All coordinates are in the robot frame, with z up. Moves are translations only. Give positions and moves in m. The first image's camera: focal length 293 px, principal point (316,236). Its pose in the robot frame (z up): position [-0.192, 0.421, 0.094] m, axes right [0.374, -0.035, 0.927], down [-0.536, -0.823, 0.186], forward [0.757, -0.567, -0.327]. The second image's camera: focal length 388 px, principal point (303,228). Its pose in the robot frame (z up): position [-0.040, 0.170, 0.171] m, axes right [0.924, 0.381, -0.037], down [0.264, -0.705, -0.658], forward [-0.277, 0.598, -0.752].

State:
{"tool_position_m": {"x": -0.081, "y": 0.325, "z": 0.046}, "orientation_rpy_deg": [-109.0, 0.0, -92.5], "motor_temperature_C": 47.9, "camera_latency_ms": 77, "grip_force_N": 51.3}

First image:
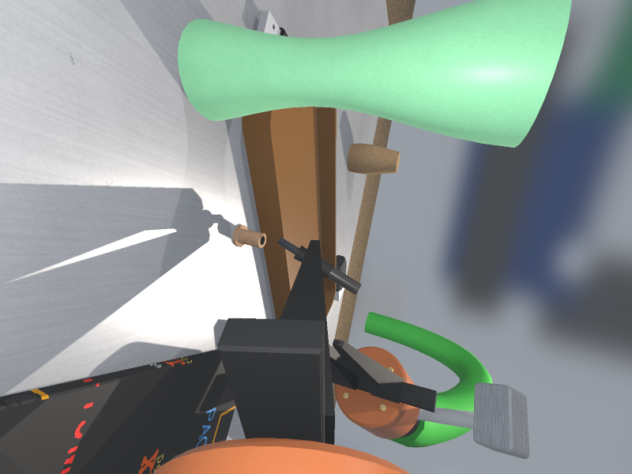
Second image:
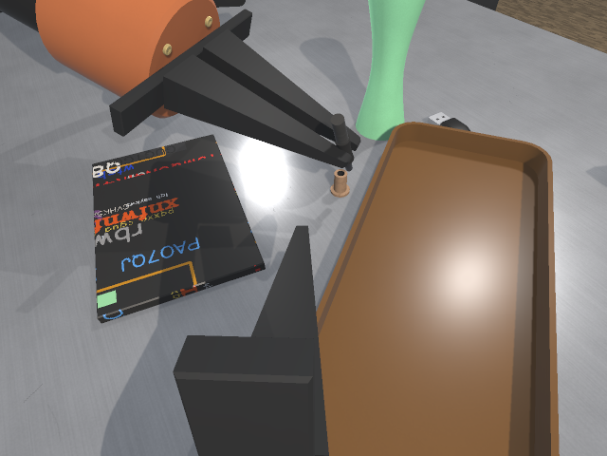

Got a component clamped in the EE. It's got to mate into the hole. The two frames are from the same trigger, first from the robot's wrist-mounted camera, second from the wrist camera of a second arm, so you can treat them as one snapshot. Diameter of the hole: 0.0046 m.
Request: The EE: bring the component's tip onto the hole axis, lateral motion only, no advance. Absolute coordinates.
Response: {"x": -0.086, "y": 0.327, "z": 0.046}
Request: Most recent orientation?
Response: [-109.0, 0.0, -92.5]
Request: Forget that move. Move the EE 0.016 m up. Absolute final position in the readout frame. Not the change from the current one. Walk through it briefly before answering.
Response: Now at {"x": -0.081, "y": 0.325, "z": 0.046}
Move by {"x": 0.000, "y": 0.000, "z": 0.016}
x: -0.081 + 0.000 = -0.081
y: 0.325 + 0.000 = 0.325
z: 0.046 + 0.016 = 0.062
Answer: {"x": -0.081, "y": 0.325, "z": 0.062}
